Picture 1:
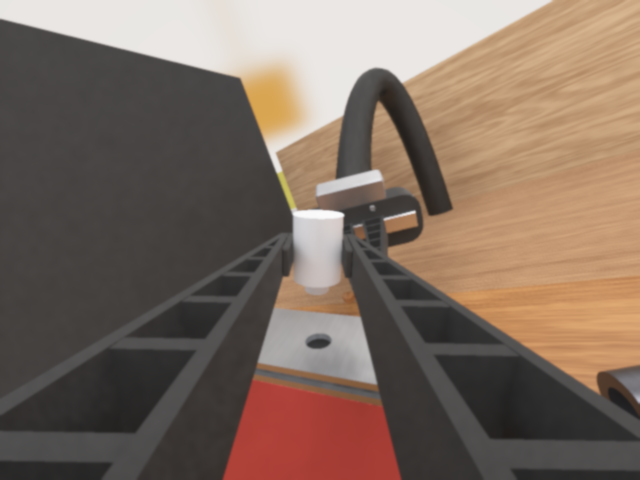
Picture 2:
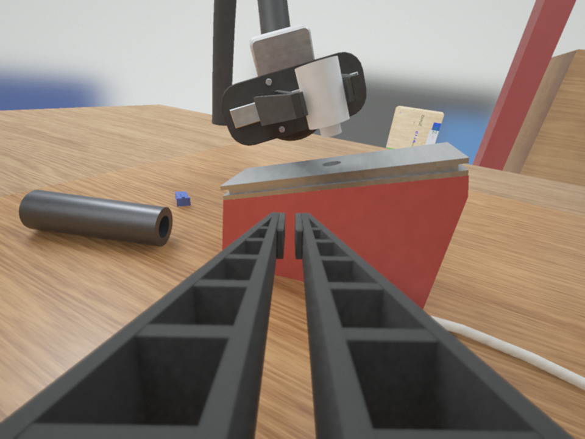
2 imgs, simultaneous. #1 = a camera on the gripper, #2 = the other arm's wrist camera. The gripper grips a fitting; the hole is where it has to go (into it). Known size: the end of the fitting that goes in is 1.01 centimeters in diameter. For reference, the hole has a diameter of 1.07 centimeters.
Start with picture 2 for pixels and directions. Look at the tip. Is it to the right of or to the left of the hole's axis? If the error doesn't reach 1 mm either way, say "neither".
Right
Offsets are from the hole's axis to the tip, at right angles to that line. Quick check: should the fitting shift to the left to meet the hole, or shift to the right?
It should shift to the left.
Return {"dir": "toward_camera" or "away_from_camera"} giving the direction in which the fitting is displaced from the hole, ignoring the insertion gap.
{"dir": "toward_camera"}
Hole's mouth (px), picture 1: (318, 340)
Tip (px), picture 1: (316, 290)
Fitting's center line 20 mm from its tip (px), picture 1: (317, 244)
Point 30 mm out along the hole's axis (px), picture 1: (312, 270)
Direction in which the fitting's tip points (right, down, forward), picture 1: [-0.02, 0.97, 0.24]
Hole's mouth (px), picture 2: (331, 163)
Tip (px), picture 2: (331, 134)
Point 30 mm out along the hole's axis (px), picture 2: (324, 105)
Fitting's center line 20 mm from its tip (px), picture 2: (322, 92)
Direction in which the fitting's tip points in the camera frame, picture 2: [0.27, 0.89, 0.37]
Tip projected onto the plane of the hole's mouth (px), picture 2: (335, 167)
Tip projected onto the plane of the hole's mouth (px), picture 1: (319, 325)
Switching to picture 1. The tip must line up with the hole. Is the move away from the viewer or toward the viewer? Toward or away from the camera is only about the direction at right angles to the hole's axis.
Toward
